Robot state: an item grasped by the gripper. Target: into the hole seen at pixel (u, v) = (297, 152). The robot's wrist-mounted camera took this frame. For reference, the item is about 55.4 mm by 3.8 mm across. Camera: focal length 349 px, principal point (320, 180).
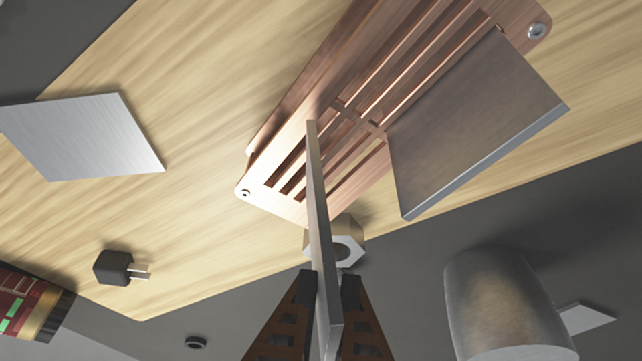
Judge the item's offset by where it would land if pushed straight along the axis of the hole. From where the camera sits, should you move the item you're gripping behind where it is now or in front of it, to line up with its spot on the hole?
In front
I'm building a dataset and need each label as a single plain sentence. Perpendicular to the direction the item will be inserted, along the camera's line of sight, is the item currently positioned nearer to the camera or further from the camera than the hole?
It is positioned further from the camera.
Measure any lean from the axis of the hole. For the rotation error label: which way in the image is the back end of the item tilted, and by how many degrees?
Right, 8.1°
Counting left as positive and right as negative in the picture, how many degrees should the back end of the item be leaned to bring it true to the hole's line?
8.1°
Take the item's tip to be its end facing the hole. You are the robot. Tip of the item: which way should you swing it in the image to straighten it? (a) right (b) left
a
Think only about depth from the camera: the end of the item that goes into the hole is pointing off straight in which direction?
Toward the camera
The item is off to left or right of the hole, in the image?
Right
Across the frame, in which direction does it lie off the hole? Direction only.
right
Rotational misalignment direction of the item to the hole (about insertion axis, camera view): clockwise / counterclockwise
counterclockwise
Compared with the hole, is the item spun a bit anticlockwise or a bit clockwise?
anticlockwise
